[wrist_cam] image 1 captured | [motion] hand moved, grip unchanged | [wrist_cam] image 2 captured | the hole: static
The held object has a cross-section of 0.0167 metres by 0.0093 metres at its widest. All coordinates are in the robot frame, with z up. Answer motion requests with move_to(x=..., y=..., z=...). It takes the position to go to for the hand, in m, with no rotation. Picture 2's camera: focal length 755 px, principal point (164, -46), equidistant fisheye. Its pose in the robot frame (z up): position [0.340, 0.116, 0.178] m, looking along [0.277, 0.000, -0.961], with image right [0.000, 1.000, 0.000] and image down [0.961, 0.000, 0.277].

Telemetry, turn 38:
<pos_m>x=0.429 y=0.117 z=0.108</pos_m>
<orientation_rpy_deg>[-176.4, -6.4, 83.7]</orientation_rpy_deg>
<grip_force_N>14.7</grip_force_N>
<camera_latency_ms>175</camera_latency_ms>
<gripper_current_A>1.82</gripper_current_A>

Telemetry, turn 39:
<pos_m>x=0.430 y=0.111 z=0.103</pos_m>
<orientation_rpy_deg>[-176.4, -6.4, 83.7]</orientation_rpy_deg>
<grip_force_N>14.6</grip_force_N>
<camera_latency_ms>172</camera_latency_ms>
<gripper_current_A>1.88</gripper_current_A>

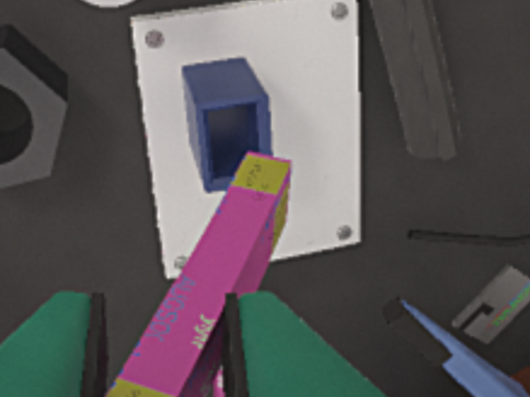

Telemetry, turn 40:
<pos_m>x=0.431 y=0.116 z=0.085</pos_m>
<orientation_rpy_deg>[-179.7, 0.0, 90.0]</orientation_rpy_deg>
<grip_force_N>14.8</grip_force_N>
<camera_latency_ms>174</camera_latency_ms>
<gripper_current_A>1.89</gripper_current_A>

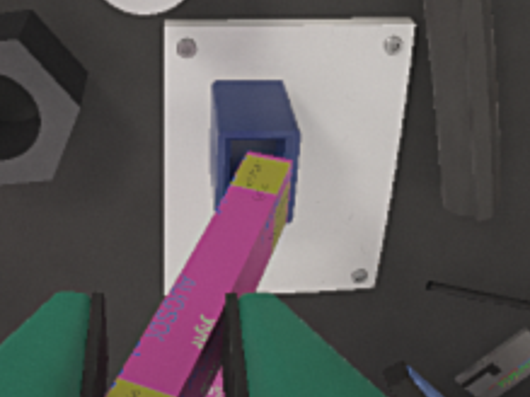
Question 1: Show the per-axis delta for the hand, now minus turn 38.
x=0.002 y=-0.001 z=-0.023
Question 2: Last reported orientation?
[-179.7, 0.0, 90.0]
